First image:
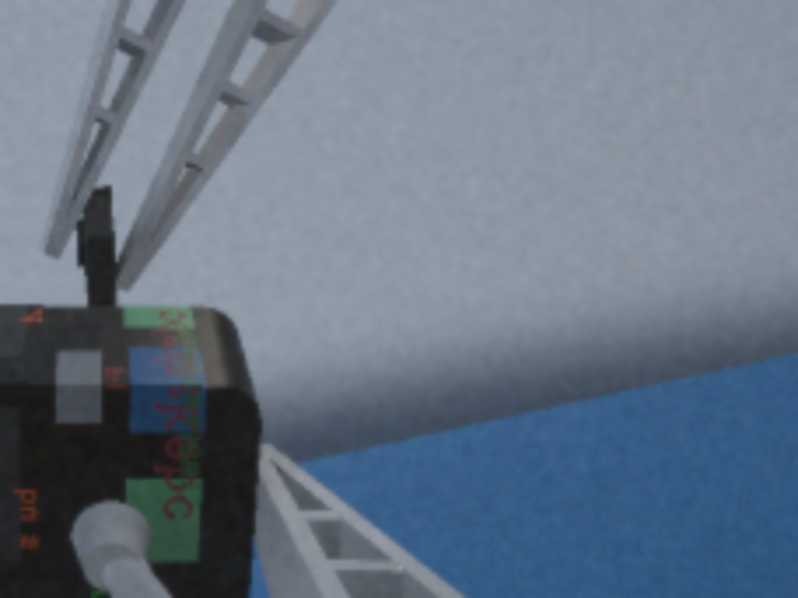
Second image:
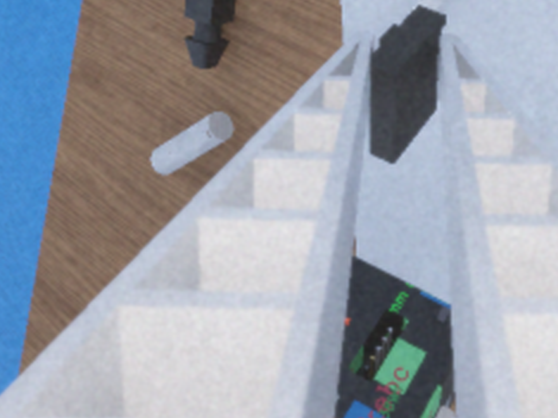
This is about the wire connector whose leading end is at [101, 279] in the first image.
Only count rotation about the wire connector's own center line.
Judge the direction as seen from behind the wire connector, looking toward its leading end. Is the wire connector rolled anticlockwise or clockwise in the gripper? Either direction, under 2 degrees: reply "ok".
Clockwise
